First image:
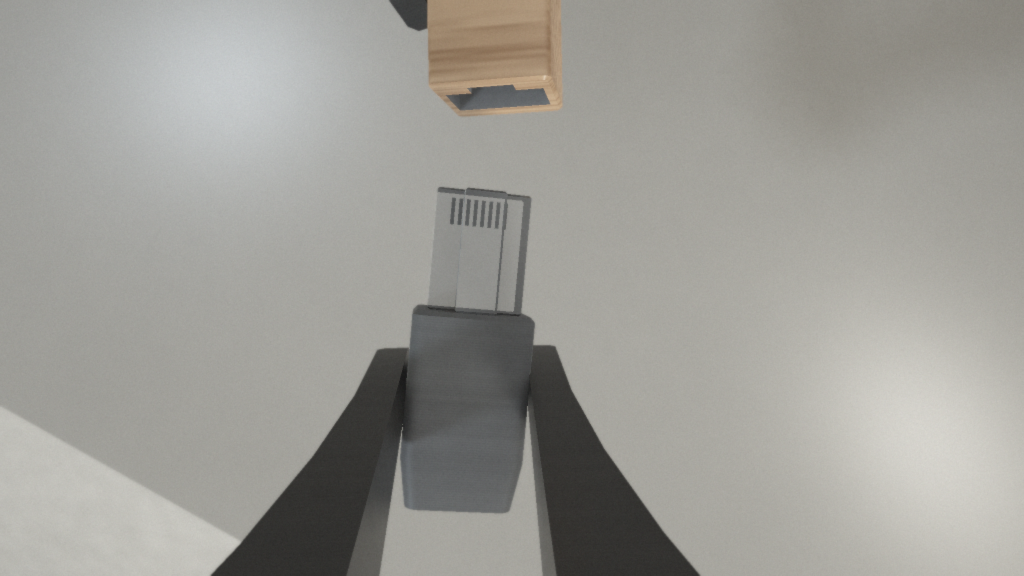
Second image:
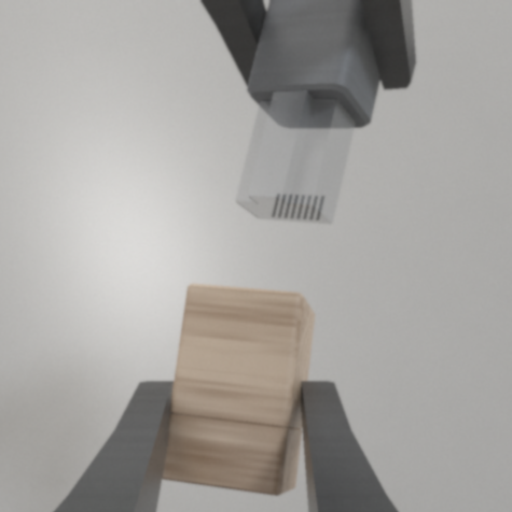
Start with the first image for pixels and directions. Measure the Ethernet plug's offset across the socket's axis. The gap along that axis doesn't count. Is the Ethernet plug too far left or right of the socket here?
left
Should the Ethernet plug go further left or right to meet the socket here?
right
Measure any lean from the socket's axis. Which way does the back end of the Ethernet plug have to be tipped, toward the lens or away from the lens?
Toward the lens
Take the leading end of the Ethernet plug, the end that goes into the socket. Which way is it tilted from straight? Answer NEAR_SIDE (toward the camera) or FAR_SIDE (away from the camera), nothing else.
NEAR_SIDE
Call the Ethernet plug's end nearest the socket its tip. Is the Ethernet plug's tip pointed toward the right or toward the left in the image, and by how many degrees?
Toward the right, 6.0°
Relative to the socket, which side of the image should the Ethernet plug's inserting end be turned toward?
Left
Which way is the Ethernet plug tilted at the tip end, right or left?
Right
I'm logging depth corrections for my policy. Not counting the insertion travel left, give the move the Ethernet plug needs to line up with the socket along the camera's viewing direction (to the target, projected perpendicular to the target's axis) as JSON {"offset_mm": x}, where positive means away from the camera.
{"offset_mm": -0.6}
